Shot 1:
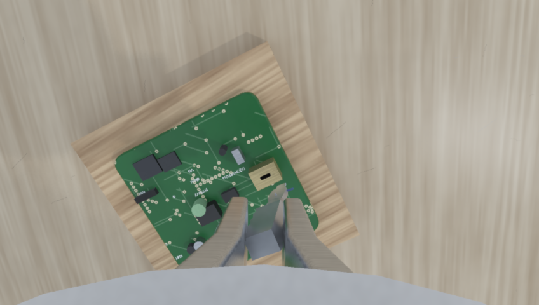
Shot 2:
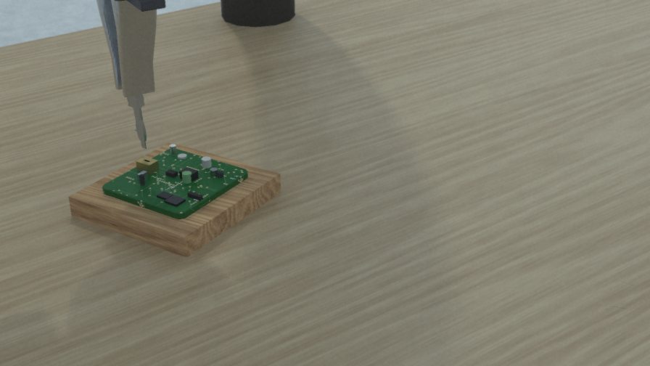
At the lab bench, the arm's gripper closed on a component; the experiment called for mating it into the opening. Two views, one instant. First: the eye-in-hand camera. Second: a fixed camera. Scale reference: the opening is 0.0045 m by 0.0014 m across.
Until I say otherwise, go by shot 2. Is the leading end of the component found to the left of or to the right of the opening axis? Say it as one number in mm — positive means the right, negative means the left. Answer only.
-1
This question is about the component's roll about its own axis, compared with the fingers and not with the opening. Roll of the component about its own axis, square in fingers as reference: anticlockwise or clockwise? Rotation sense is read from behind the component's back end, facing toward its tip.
Anticlockwise
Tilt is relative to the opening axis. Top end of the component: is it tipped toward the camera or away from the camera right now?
toward
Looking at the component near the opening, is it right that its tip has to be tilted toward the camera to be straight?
Yes
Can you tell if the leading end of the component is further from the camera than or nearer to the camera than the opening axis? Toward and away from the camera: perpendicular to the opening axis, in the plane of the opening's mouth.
Further
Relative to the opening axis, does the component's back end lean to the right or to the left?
Left
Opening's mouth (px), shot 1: [265, 176]
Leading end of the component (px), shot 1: [281, 185]
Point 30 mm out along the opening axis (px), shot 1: [264, 206]
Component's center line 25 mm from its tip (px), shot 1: [275, 205]
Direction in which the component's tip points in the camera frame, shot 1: [0.12, -0.18, 0.98]
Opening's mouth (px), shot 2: [147, 160]
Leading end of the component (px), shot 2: [144, 147]
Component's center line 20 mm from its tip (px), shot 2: [139, 122]
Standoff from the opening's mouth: 7 mm
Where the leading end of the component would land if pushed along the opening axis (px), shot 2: [145, 156]
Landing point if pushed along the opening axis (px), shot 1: [281, 179]
